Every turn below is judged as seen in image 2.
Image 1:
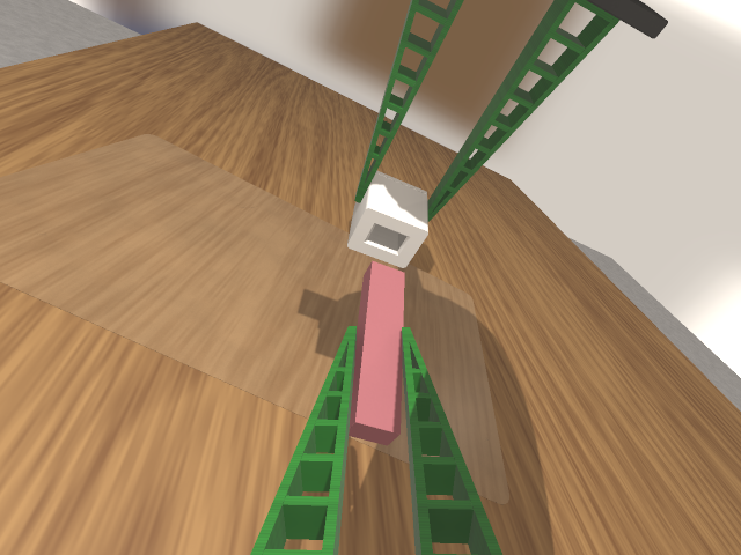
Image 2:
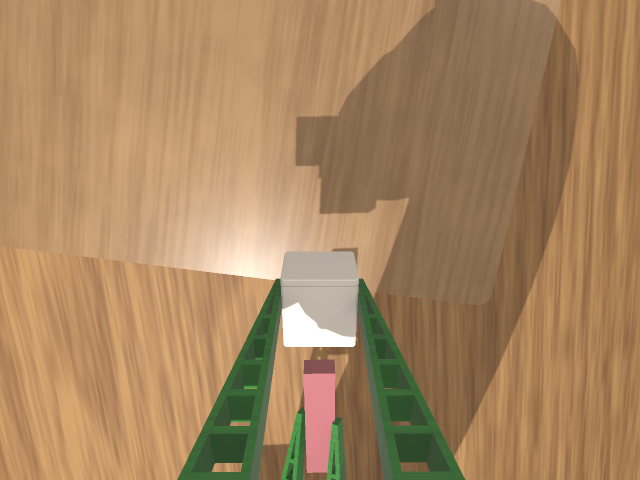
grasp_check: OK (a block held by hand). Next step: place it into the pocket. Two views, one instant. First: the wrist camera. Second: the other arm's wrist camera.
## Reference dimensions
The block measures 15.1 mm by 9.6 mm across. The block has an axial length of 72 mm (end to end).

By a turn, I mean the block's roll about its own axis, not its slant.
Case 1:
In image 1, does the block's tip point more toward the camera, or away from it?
away
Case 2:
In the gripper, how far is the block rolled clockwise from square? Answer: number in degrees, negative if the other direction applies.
-23
